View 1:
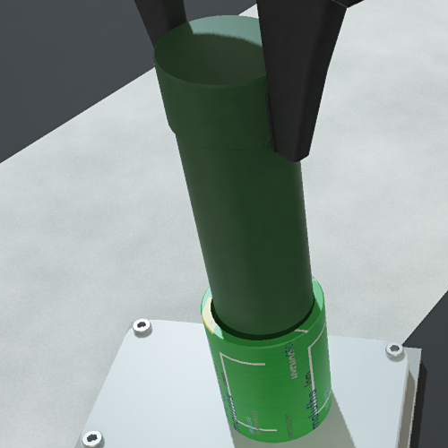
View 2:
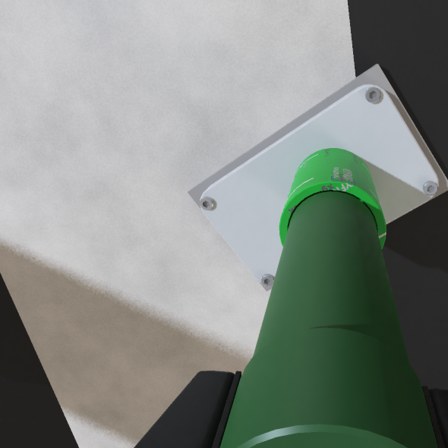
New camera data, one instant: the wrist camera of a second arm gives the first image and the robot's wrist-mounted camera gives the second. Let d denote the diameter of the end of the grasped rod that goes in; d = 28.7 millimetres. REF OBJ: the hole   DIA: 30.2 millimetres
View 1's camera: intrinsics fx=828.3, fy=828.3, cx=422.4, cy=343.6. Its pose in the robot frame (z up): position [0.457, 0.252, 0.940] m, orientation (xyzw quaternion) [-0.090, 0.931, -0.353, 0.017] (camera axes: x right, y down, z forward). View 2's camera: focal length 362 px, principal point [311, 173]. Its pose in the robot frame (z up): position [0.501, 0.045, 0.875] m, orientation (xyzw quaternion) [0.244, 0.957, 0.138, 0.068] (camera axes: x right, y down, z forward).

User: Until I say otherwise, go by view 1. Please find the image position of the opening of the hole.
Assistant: [262, 301]

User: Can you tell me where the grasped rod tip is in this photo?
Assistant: [264, 298]

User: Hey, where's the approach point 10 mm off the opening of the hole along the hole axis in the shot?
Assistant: [258, 277]

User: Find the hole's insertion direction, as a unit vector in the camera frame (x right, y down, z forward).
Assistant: [-0.03, 0.66, 0.75]

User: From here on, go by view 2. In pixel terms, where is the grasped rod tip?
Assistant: [332, 232]

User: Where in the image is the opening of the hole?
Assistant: [332, 232]

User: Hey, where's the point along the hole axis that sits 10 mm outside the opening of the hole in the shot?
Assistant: [331, 247]

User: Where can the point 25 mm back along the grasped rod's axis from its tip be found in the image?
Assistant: [331, 275]

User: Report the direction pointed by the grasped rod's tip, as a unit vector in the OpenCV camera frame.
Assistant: [0.06, -0.30, 0.95]

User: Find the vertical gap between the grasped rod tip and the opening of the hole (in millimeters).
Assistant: 1.2

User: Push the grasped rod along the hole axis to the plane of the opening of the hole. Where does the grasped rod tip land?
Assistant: [332, 230]

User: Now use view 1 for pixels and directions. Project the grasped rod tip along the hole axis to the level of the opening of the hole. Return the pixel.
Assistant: [264, 300]

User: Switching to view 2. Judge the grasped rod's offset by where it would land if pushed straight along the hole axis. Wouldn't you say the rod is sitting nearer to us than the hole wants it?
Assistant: Yes

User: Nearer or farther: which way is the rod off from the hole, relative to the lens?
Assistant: Nearer
